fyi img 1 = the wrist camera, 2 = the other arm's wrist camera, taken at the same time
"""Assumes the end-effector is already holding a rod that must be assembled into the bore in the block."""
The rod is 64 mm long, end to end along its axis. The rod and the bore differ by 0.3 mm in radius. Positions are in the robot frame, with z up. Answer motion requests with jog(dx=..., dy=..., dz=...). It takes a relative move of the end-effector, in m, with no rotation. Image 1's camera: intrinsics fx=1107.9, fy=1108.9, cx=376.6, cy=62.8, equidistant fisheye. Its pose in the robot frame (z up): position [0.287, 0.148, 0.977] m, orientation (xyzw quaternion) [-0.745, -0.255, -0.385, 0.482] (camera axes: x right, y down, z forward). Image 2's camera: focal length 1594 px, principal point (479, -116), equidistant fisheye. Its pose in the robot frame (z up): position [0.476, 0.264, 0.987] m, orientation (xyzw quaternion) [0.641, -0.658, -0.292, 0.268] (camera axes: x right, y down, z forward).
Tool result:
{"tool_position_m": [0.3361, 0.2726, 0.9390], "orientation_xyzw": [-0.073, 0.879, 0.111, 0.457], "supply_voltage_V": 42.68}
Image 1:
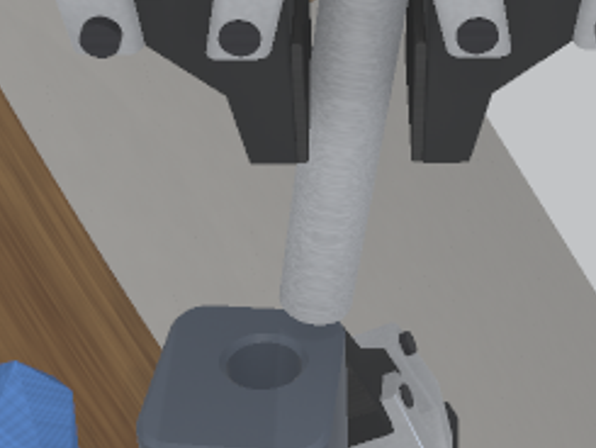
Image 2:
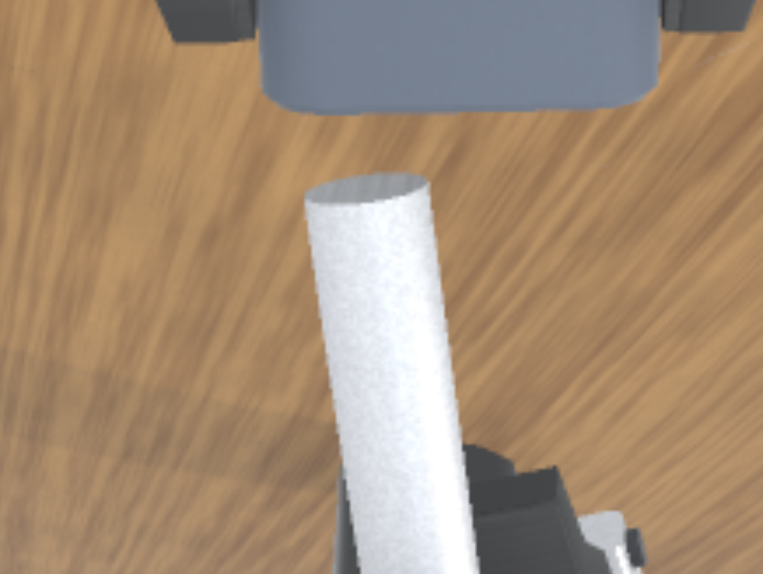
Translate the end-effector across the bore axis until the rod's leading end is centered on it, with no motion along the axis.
jog(dx=-0.0044, dy=-0.0048, dz=-0.0063)
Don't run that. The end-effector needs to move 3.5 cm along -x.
jog(dx=-0.0350, dy=0.0000, dz=0.0000)
